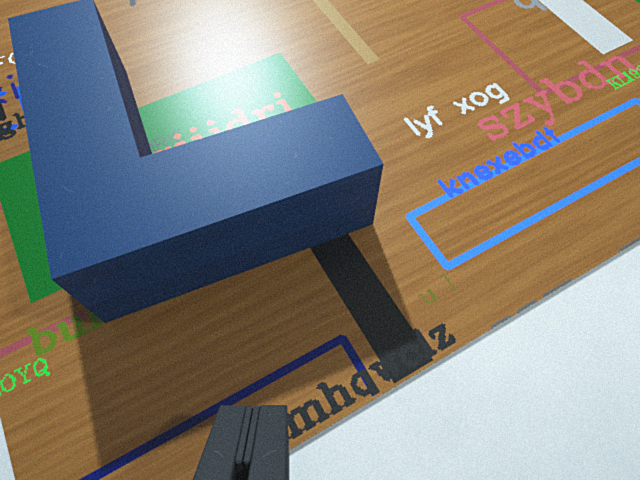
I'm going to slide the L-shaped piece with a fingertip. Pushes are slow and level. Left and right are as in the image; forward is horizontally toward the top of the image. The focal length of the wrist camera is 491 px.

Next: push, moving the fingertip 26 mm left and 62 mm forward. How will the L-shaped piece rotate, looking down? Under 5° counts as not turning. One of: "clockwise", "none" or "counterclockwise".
none

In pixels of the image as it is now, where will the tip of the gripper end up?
(175, 198)

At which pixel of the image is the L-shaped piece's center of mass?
(159, 165)

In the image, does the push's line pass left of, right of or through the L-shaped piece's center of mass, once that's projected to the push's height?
Through it
